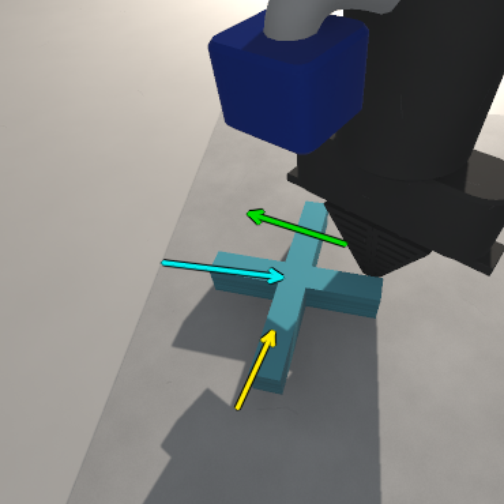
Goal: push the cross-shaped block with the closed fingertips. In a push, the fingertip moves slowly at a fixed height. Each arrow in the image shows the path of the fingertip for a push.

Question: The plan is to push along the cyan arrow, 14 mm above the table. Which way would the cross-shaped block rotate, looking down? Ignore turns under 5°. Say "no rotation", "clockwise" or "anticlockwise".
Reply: no rotation
